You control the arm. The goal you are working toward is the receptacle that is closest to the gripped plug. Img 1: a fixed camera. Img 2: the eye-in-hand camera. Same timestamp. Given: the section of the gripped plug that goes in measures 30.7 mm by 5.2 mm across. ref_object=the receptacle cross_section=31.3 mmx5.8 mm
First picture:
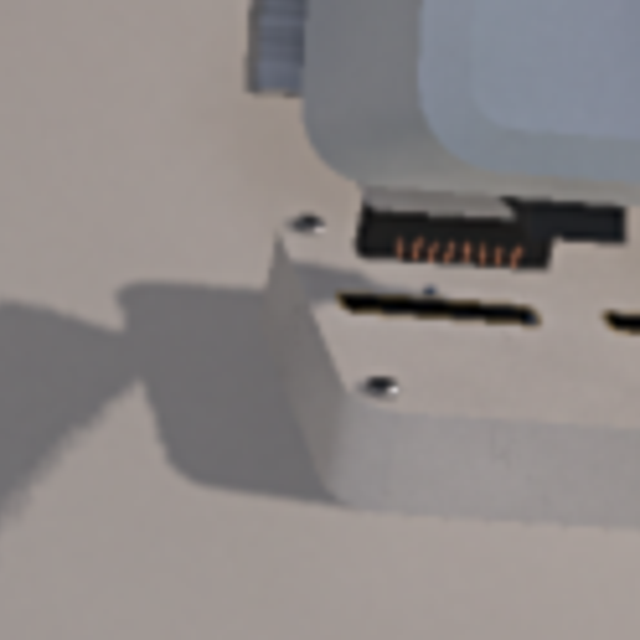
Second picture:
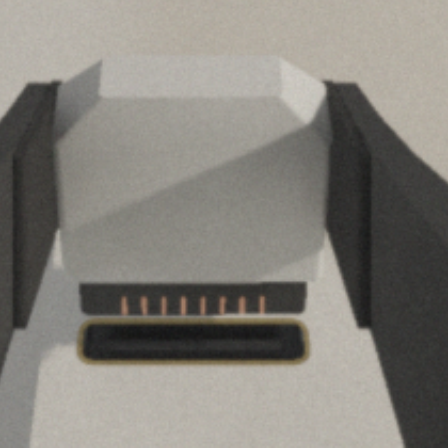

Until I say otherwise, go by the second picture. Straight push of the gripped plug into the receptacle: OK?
Yes. It's lined up and straight, so slide it straight in.
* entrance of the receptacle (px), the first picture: (439, 309)
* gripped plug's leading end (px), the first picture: (450, 258)
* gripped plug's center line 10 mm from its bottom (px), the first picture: (463, 201)
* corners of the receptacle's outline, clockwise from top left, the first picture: (338, 292), (530, 307), (540, 325), (346, 311)
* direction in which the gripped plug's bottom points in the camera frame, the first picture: [-0.13, 0.92, 0.38]
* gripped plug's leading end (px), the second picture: (193, 299)
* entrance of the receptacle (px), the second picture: (193, 341)
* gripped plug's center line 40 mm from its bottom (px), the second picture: (191, 80)
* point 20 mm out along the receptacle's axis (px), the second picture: (193, 244)
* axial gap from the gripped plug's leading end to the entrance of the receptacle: 9 mm
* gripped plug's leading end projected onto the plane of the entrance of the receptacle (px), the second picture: (193, 342)
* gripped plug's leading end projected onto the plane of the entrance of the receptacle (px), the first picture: (439, 309)
